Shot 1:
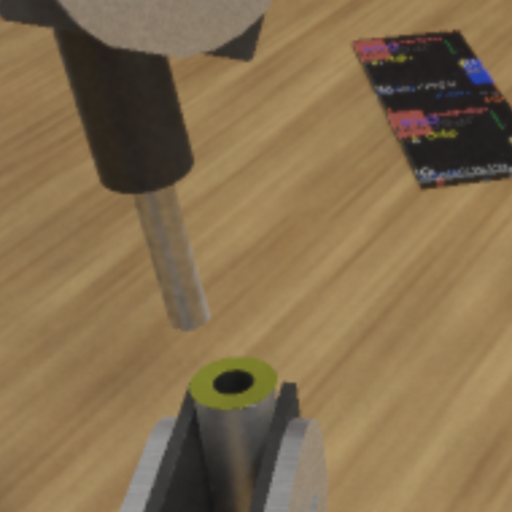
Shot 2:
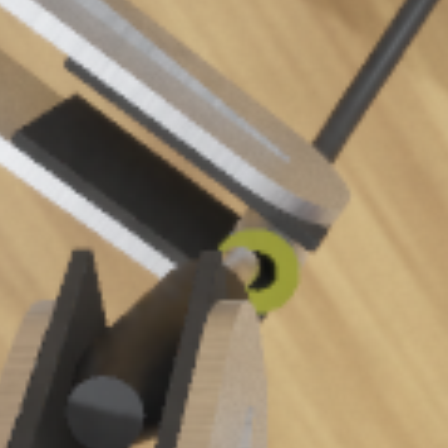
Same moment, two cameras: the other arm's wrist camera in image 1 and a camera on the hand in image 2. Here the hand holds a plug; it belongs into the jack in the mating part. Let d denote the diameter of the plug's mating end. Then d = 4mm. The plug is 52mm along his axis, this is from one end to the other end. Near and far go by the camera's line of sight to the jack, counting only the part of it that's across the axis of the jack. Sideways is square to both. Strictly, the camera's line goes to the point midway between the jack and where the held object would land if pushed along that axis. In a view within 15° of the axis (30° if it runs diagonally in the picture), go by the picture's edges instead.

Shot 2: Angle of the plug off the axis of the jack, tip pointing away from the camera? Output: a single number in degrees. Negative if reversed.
+4
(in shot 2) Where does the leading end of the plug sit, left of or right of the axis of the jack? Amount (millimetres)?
1.8 mm left
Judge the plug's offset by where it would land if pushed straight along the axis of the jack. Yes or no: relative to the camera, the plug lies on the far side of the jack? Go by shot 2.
No
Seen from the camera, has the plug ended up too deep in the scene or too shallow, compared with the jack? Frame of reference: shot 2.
Too shallow
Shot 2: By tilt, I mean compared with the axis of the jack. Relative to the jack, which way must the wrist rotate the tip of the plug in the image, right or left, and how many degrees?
Left, 4 degrees
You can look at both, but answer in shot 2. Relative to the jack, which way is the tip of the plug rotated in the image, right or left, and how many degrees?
Right, 4 degrees
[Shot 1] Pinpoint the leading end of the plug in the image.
(191, 323)
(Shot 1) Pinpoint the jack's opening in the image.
(233, 382)
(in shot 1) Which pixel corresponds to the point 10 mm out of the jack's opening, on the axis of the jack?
(221, 303)
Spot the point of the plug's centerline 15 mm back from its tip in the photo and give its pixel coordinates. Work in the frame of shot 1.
(154, 196)
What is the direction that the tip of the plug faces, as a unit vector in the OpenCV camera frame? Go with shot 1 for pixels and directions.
[0.06, 0.77, 0.64]
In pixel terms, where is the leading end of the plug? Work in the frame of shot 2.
(239, 265)
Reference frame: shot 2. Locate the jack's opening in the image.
(256, 271)
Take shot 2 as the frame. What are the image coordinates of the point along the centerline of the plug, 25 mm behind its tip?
(185, 324)
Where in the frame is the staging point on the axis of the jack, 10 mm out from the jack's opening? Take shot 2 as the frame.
(240, 301)
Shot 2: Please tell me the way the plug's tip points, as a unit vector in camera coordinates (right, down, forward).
[0.05, -0.19, 0.98]
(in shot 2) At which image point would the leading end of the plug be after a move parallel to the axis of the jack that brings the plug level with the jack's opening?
(254, 238)
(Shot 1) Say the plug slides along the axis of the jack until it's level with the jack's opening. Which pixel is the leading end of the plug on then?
(203, 394)
